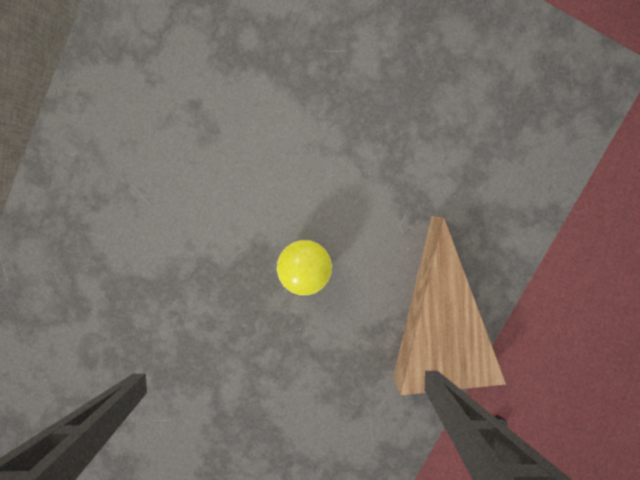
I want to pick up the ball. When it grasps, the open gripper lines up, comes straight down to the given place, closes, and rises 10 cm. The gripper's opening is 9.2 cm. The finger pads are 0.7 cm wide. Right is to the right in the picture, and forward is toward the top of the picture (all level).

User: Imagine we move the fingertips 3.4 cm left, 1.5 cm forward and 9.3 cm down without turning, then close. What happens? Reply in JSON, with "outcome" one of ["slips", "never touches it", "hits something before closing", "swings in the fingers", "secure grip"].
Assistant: {"outcome": "hits something before closing"}

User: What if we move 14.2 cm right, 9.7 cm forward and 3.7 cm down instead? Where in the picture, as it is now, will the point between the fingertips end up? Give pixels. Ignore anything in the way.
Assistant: (635, 108)

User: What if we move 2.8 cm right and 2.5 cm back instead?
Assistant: (370, 449)

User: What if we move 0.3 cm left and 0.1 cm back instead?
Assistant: (276, 383)

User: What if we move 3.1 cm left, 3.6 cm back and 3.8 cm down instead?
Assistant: (226, 409)

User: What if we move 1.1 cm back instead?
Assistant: (286, 412)

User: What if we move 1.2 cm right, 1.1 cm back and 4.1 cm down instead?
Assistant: (320, 354)

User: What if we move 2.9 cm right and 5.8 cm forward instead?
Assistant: (376, 206)

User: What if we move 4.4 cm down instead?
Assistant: (294, 329)
